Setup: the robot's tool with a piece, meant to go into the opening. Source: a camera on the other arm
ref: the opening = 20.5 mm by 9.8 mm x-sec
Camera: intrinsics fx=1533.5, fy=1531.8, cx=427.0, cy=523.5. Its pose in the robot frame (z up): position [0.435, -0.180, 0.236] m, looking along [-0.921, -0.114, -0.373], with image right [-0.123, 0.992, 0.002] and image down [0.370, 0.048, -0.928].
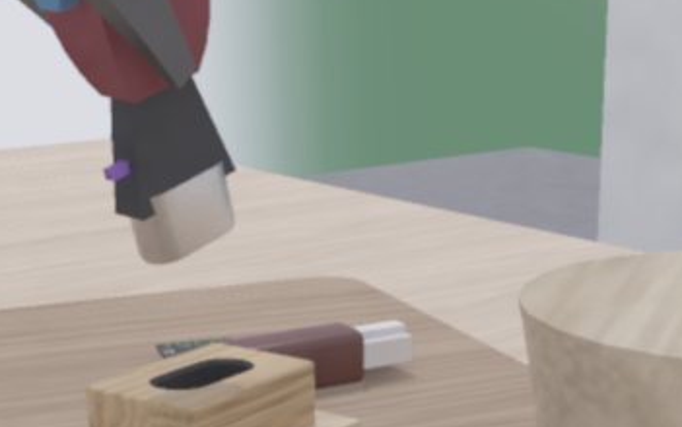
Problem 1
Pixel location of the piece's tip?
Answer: [189, 241]

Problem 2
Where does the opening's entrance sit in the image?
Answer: [202, 373]

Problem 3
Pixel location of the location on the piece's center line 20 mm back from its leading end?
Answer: [161, 131]

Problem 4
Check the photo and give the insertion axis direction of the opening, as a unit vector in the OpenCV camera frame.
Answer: [0.00, 0.93, 0.37]

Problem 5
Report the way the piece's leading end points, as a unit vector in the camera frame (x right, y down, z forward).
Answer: [0.14, 0.81, 0.57]

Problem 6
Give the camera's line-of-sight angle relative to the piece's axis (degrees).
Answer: 67

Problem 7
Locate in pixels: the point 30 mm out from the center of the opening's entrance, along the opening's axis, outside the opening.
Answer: [193, 203]

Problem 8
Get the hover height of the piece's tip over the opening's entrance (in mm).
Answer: 23.1

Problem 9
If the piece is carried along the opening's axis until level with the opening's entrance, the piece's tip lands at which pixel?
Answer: [196, 369]

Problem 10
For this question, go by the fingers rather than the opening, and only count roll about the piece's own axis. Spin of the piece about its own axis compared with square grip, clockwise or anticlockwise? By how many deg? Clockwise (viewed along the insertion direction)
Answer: 0°

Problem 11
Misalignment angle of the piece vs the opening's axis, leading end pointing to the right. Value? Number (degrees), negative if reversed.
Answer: +10

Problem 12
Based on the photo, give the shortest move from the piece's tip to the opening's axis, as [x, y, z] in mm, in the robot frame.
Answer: [2.2, 1.8, 0.0]

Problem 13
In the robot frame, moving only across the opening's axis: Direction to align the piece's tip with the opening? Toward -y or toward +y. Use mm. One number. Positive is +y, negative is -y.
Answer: +1.8

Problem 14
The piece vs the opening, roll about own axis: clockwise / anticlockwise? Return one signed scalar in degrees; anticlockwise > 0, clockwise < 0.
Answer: -7

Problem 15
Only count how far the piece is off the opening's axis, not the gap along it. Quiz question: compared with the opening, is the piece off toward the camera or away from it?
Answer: Away from it

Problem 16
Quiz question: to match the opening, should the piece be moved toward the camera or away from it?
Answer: Toward it

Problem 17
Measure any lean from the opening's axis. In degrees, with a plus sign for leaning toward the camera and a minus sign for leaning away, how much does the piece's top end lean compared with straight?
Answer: +12°

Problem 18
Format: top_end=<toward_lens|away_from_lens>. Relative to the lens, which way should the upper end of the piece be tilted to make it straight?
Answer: top_end=away_from_lens

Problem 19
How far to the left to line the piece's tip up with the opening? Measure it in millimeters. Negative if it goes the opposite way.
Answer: -1.1

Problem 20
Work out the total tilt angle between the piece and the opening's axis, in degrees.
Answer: 16
